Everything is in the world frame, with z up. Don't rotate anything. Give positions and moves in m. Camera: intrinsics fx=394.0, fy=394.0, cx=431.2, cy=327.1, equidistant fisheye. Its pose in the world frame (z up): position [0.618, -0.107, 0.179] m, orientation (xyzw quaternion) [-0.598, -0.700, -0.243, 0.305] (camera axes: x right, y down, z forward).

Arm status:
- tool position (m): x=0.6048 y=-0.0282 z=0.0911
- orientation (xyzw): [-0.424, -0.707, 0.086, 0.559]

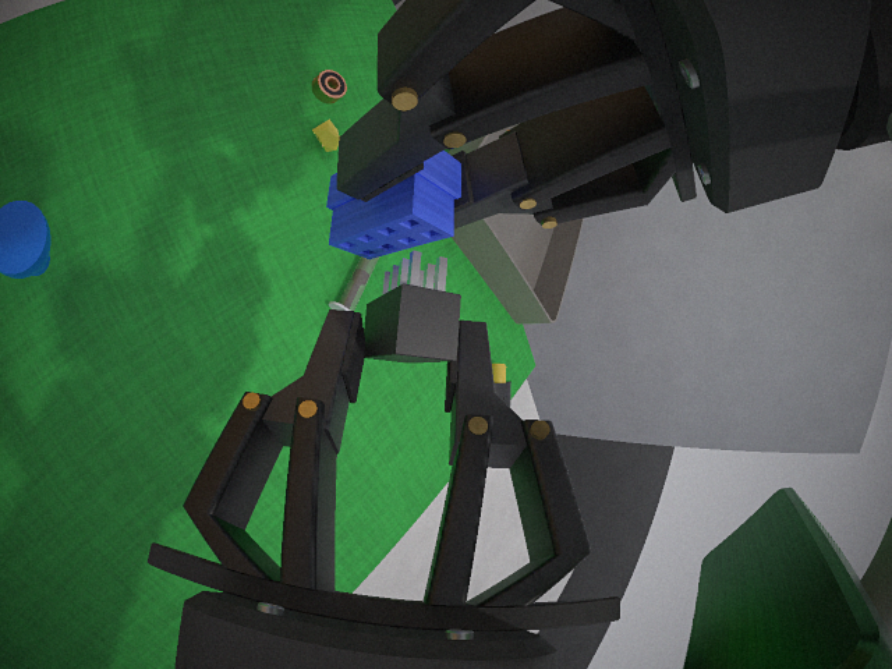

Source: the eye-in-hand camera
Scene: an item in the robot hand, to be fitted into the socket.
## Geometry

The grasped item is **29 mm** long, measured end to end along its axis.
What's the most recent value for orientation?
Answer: [-0.424, -0.707, 0.086, 0.559]

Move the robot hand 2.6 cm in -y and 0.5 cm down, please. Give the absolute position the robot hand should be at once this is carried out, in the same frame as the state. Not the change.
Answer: x=0.6048 y=-0.0542 z=0.0861

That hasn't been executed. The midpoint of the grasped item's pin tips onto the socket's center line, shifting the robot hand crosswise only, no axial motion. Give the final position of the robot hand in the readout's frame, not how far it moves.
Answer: x=0.6048 y=-0.0426 z=0.0962
